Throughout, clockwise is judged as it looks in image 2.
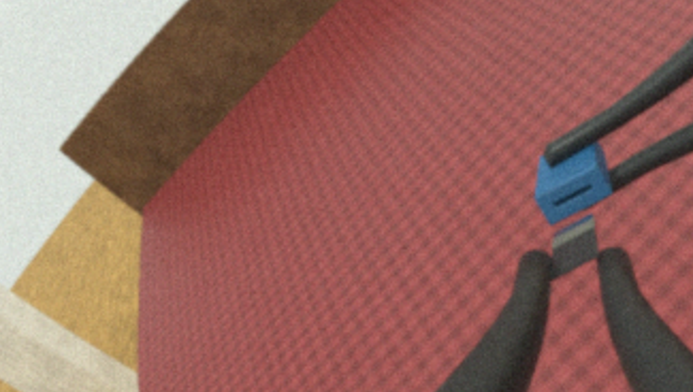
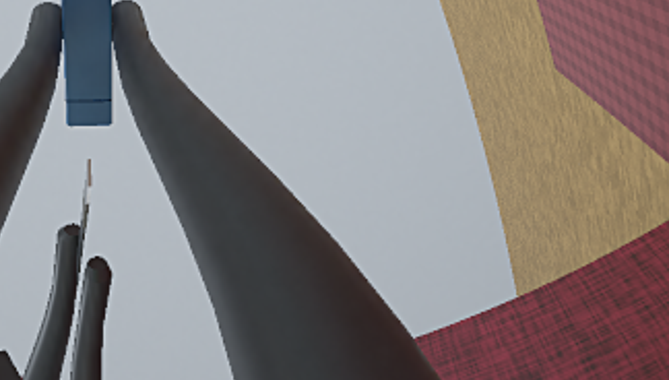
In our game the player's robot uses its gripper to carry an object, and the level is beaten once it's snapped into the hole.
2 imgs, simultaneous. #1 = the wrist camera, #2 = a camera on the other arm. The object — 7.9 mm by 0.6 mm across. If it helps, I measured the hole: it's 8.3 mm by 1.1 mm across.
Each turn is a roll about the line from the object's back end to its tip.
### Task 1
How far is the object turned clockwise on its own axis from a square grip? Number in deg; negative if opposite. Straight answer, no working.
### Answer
+27
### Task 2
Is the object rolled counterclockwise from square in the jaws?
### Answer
no
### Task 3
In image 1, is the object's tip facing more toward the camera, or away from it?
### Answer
away
